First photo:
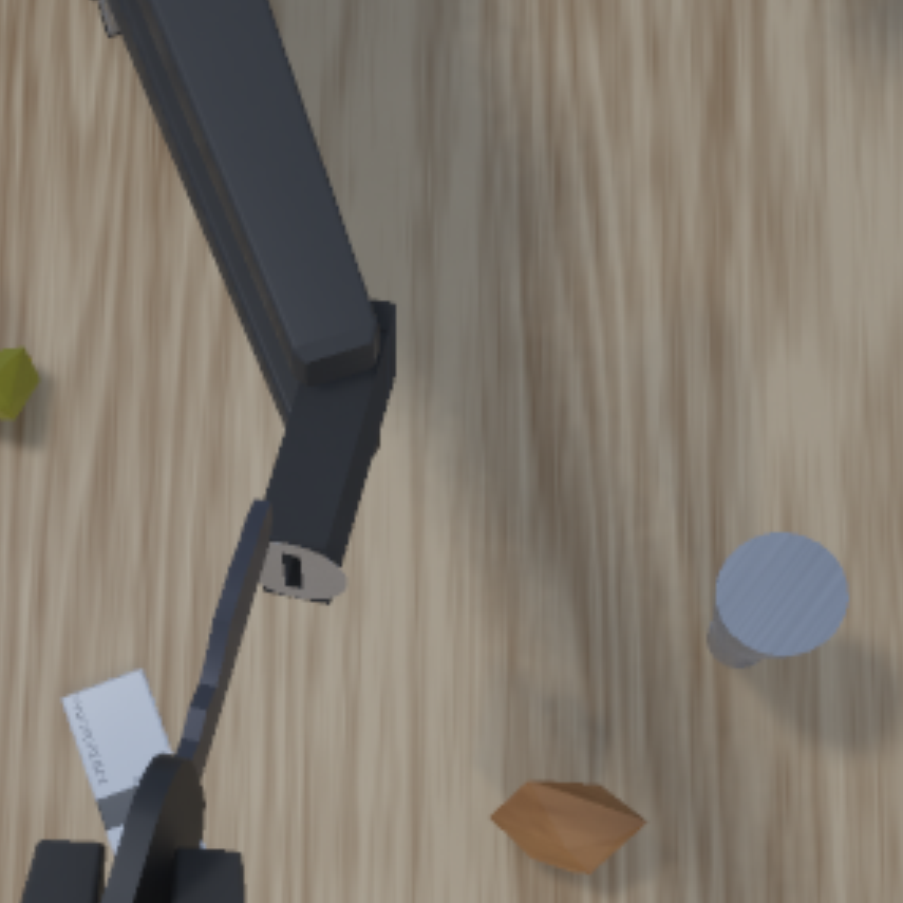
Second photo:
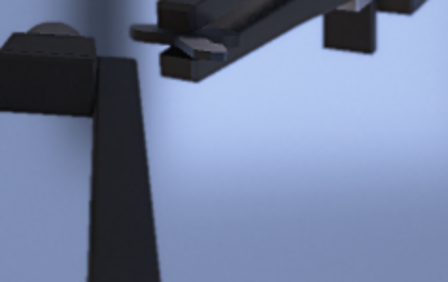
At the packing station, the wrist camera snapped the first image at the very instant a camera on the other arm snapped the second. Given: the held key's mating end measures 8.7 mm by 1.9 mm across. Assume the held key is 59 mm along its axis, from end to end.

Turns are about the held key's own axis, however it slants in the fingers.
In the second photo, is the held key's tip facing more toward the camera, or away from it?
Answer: toward
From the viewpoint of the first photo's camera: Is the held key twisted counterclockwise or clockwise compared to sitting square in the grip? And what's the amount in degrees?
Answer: counterclockwise, 8°
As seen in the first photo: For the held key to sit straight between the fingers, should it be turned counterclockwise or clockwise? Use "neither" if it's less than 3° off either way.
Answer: clockwise
